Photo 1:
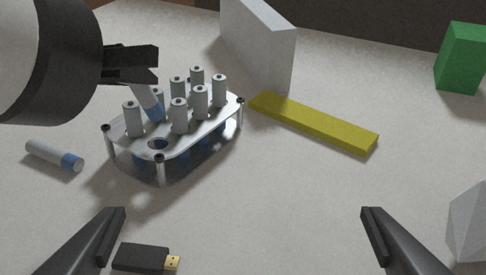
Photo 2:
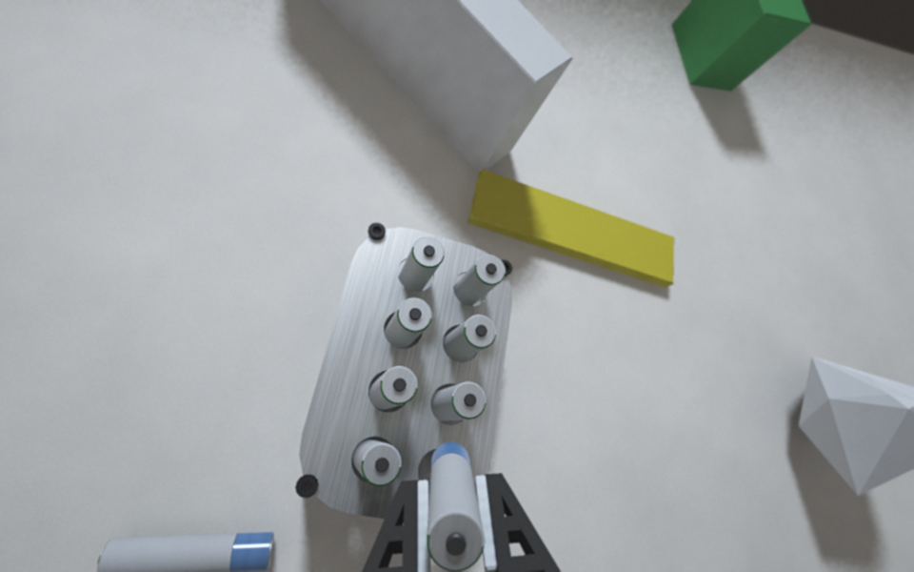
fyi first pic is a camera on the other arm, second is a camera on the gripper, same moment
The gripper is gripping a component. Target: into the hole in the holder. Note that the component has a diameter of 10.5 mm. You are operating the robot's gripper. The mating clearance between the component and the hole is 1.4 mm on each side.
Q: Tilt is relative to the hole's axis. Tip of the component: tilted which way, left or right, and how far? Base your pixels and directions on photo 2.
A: 13° to the right
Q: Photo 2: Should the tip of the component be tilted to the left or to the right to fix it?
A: The tip should be tilted to the left.
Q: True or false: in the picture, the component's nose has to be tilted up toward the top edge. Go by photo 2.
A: False
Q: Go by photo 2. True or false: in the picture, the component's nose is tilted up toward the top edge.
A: True
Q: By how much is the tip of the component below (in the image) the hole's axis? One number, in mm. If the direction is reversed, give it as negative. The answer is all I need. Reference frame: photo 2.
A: -4.1
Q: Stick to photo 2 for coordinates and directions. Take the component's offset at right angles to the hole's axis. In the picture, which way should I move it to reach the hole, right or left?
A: right
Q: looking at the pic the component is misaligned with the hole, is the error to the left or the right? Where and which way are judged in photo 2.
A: to the left
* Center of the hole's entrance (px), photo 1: [157, 143]
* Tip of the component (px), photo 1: [157, 116]
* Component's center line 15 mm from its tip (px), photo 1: [146, 97]
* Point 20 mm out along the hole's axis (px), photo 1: [154, 117]
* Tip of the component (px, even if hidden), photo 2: [450, 461]
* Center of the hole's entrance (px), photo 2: [438, 471]
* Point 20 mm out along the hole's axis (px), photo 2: [456, 477]
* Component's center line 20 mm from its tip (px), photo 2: [452, 489]
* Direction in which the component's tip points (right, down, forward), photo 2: [-0.04, 0.07, 1.00]
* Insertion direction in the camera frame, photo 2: [-0.28, 0.30, 0.91]
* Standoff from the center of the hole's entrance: 17.9 mm
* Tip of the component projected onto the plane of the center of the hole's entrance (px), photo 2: [435, 457]
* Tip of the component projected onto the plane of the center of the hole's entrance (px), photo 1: [160, 139]
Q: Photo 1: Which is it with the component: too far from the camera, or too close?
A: Too far from the camera, 3.8 mm.
